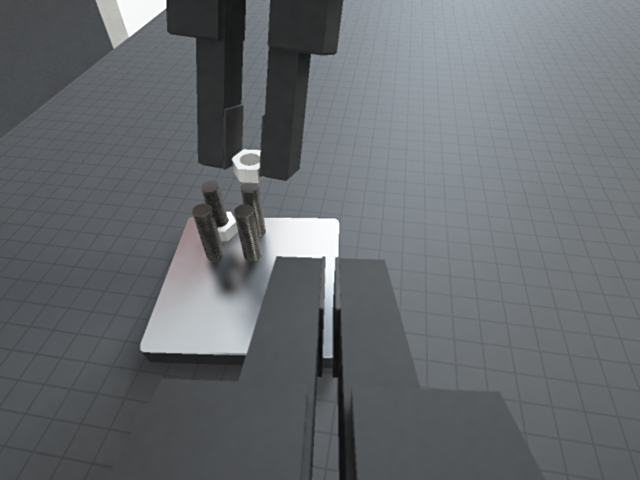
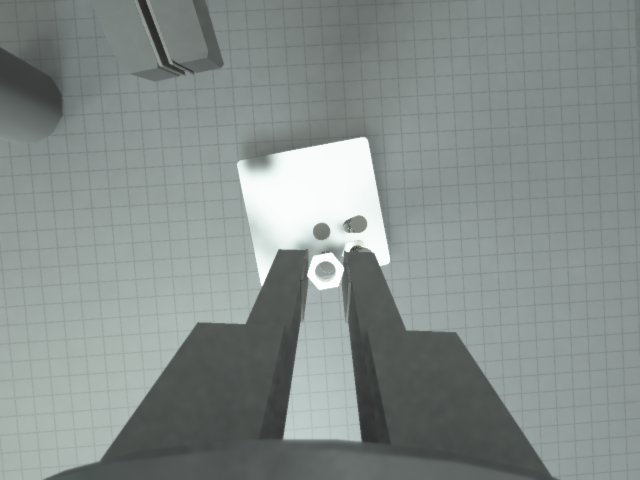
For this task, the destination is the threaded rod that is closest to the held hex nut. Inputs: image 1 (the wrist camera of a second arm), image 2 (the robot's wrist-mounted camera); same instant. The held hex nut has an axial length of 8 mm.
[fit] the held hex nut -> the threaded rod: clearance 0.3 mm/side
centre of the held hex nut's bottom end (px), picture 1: [251, 173]
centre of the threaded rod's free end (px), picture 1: [249, 186]
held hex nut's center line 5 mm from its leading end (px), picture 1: [250, 165]
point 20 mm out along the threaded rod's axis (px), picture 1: [243, 154]
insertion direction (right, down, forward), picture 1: [0.01, 0.69, 0.73]
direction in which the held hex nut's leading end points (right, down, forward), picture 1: [-0.03, 0.68, 0.73]
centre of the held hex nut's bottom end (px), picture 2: [325, 269]
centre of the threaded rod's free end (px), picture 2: [328, 264]
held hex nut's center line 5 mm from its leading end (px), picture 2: [325, 270]
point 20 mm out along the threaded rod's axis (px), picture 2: [330, 269]
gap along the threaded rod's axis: 7.8 mm
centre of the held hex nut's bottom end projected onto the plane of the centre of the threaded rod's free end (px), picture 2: [324, 267]
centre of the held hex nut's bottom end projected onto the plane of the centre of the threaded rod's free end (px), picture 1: [253, 185]

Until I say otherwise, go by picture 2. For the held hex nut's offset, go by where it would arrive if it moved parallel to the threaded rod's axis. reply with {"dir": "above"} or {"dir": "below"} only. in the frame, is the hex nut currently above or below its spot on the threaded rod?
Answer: {"dir": "below"}

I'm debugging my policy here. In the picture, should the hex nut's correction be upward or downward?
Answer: Upward
